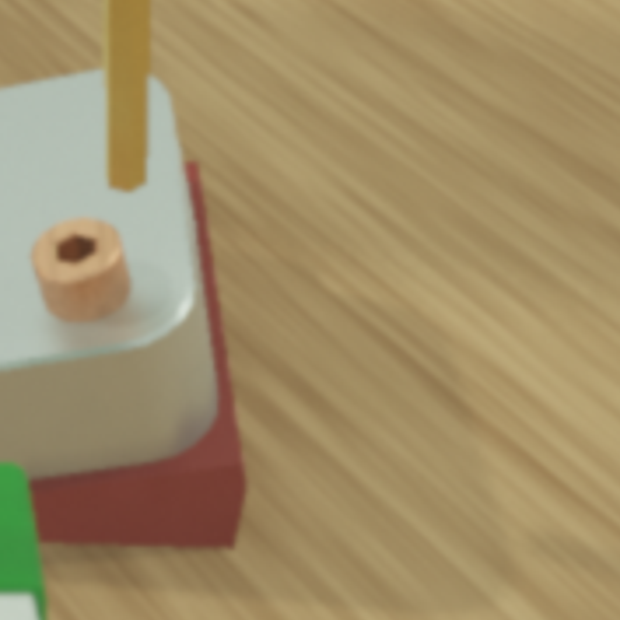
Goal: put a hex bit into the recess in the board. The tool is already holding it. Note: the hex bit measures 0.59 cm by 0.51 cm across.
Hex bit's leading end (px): (125, 180)
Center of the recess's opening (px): (75, 247)
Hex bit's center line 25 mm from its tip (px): (127, 31)
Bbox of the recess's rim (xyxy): [54, 231, 95, 262]
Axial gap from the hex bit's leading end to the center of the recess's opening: 5.2 mm
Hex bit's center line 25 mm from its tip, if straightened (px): (89, 25)
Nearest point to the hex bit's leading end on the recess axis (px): (67, 217)
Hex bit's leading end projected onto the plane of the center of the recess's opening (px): (132, 209)
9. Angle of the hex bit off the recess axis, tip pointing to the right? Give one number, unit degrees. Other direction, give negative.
-9.6
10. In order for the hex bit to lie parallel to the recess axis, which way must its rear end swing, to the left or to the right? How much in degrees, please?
Left, 9.6 degrees
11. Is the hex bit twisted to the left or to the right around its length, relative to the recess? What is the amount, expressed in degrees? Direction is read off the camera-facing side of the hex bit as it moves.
Can't tell exactly from this view: probably between 15.0 degrees left and 13.0 degrees right. I'd look again from closer, or from another side.
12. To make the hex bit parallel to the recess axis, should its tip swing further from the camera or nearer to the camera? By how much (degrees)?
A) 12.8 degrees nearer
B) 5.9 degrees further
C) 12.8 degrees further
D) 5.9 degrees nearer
D
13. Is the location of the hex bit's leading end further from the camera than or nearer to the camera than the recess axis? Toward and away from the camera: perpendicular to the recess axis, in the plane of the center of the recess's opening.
Further
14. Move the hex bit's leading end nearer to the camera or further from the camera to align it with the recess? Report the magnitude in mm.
Nearer, 4.5 mm
